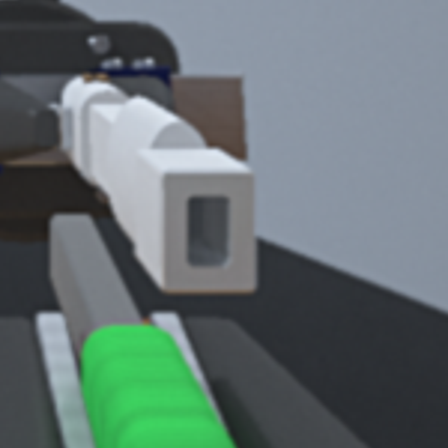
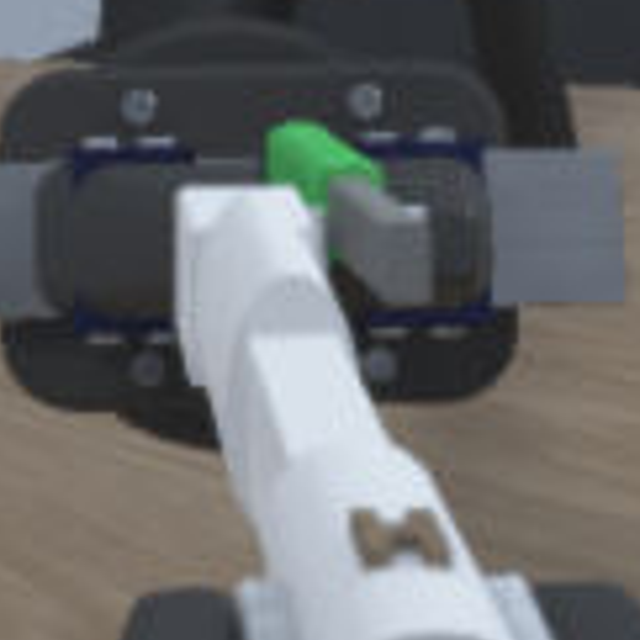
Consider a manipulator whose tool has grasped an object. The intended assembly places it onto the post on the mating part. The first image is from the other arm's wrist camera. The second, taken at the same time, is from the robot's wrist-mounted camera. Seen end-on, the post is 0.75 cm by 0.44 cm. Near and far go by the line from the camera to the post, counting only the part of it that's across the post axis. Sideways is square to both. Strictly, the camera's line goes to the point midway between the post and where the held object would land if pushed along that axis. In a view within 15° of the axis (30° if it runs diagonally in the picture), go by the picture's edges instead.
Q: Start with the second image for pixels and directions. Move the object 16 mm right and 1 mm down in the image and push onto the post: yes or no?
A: No. Swing the object's rear end 7° up in the image, pivoting on its leading end. Then make that move, and guide it straight on.
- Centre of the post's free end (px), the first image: [70, 247]
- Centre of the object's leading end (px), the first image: [208, 231]
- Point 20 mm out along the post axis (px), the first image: [43, 182]
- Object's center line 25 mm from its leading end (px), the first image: [152, 179]
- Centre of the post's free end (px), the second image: [406, 264]
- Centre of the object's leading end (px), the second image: [236, 260]
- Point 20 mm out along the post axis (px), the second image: [466, 317]
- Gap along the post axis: 2 mm
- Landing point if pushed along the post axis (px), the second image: [234, 256]
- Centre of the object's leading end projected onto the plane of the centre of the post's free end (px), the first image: [213, 238]
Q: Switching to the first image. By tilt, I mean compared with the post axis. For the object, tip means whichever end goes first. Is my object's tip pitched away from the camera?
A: No.
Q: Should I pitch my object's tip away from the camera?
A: Yes.
